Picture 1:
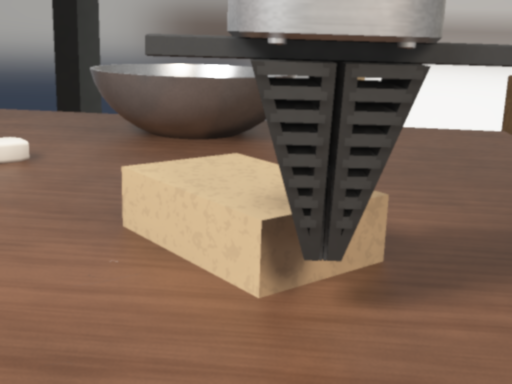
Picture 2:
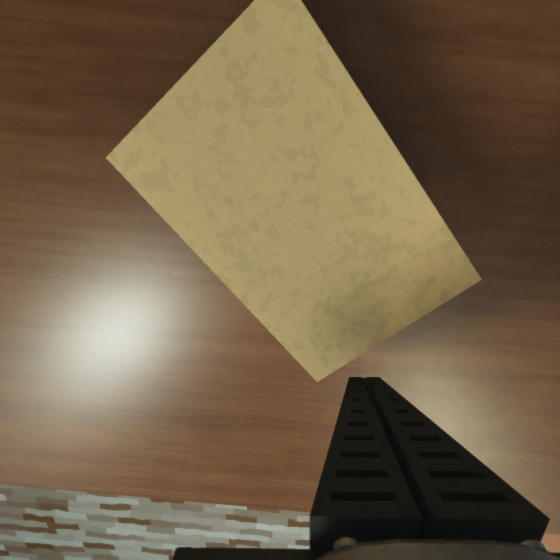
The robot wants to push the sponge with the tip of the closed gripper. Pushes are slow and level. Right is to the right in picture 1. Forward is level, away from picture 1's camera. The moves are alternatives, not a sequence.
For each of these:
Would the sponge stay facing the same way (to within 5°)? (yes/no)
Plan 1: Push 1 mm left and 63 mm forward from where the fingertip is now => no
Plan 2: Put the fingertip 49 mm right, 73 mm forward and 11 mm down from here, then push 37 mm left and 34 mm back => no
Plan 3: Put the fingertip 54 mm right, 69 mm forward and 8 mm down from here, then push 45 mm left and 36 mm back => no
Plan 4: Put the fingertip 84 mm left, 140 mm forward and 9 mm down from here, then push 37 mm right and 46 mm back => yes
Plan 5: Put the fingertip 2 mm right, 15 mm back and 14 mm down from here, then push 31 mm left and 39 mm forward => no
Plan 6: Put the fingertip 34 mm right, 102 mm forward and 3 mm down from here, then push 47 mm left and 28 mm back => yes
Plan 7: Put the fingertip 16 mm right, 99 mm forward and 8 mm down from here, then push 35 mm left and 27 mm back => yes
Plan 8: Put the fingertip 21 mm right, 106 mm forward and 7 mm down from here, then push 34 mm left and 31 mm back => yes
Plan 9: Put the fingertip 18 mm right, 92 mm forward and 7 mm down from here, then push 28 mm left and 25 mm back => no
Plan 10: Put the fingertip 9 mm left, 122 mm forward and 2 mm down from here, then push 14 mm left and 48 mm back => no
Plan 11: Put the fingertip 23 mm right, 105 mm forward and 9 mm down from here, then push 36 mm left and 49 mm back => no
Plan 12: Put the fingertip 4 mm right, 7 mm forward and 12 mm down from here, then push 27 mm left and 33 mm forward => no
